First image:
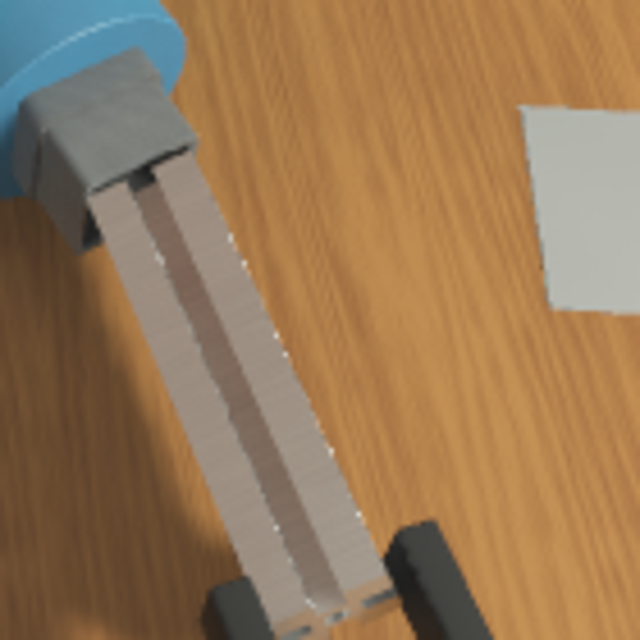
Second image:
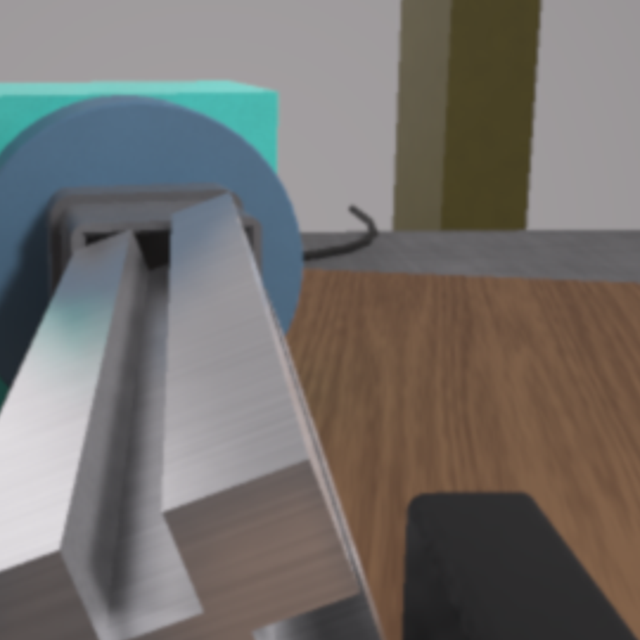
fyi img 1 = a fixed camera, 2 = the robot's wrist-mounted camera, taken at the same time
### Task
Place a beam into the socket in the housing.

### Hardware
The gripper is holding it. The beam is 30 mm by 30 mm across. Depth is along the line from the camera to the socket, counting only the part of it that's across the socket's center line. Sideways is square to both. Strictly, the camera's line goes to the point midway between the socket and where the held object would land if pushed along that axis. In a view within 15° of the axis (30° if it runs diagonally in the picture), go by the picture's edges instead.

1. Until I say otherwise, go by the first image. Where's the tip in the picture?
(151, 197)

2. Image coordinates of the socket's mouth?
(136, 197)

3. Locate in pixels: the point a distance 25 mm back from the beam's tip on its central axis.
(186, 276)

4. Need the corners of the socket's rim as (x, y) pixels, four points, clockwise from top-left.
(93, 189), (191, 143), (177, 204), (83, 249)

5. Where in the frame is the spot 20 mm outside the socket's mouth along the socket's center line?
(177, 254)

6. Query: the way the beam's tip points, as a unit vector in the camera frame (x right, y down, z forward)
[-0.31, -0.75, 0.58]

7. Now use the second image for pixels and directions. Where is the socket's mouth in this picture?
(169, 314)

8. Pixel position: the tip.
(181, 296)

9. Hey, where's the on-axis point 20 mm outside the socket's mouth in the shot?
(191, 344)

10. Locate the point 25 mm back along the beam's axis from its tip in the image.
(181, 336)

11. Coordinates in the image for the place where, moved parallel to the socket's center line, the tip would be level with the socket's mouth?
(177, 291)

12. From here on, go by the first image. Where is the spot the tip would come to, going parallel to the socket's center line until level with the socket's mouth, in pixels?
(143, 186)

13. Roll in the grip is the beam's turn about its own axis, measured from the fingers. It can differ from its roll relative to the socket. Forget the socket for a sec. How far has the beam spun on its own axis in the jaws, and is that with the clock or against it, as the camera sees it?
21 degrees against the clock

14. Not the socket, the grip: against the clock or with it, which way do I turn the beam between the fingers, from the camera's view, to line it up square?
with

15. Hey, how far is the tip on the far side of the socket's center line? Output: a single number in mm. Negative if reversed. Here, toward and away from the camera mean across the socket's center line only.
-3

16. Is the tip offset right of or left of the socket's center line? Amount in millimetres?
3 mm right

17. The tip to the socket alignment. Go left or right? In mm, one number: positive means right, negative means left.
-3

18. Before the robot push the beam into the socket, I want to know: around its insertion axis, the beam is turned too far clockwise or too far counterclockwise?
Too far counterclockwise

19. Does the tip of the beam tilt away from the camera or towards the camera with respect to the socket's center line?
Away

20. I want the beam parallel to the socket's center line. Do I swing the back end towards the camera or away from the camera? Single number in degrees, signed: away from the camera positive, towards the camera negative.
5

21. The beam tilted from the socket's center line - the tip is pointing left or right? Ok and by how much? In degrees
10° right

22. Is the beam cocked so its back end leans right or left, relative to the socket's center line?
Left

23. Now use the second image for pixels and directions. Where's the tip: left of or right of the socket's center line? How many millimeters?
2 mm right

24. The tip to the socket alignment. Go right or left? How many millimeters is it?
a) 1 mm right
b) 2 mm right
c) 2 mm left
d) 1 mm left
c
